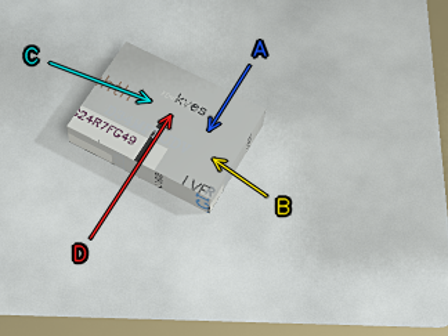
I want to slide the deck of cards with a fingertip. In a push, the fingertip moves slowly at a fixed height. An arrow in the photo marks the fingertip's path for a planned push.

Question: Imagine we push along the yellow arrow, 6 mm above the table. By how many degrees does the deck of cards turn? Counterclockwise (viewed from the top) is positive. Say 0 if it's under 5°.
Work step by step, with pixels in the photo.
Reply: The push goes from (266, 196) to (213, 159).
In the photo, it goes mostly left.
The center of mass is at (166, 125).
The push's line passes through the center of mass.
Pushing left, through the center of mass, slides it with almost no turn.
Answer: 0
